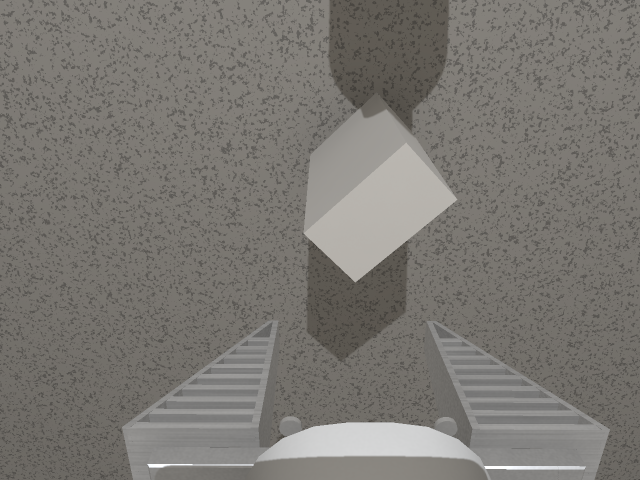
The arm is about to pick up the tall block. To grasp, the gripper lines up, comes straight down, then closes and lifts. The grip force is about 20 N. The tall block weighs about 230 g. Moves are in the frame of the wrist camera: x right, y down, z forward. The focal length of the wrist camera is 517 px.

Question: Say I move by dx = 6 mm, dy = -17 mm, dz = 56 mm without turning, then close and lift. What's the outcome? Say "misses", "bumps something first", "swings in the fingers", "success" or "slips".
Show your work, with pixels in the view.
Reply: Open fingertips: [302, 273] and [412, 274]
Their height above the table: 132 mm
Way in: clear.
Between the pads: nothing. They close 2 mm short of it.
Answer: misses
